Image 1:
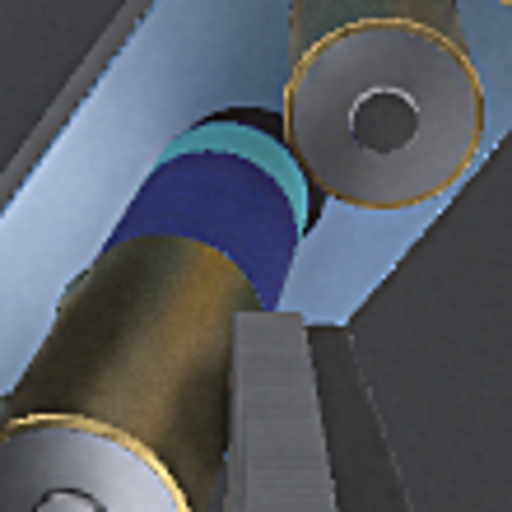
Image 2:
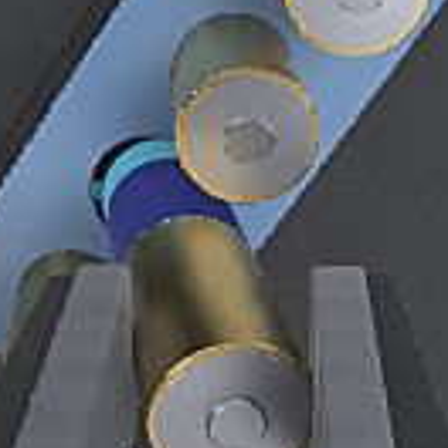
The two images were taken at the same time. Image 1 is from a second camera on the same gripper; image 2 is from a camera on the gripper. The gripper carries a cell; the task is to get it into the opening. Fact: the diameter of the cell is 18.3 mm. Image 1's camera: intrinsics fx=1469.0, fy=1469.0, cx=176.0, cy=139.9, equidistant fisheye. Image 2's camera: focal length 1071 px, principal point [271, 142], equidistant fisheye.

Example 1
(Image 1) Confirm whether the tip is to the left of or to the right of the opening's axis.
Left
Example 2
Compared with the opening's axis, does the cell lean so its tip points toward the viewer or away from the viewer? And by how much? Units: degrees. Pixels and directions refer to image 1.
1 degree toward
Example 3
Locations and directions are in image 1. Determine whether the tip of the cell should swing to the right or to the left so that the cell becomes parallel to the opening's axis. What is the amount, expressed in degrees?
6 degrees left
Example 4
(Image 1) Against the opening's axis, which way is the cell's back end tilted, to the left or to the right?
Left
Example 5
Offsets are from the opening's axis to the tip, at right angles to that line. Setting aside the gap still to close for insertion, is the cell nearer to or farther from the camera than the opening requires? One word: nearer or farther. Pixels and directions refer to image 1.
farther
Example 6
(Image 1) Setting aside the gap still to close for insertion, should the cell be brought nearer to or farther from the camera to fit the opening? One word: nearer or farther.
nearer
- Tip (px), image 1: [229, 195]
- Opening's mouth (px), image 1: [247, 183]
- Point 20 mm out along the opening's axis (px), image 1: [237, 256]
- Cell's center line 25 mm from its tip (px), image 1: [184, 291]
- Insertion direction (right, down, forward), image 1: [0.10, -0.34, 0.93]
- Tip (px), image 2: [160, 191]
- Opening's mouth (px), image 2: [148, 190]
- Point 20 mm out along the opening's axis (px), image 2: [147, 243]
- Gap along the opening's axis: 2.1 mm
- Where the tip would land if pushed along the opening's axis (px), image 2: [160, 186]
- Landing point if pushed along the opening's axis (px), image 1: [230, 188]
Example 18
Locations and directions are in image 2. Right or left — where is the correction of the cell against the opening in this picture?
Left
